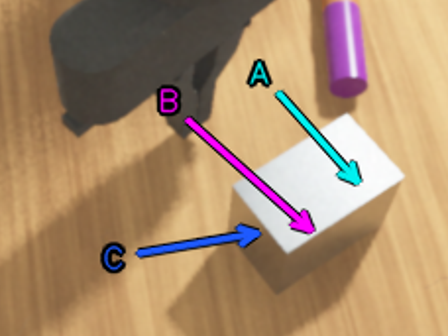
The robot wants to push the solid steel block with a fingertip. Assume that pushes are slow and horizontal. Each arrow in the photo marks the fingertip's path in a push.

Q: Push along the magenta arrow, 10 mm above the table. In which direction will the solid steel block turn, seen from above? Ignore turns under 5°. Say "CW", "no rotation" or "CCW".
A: CCW
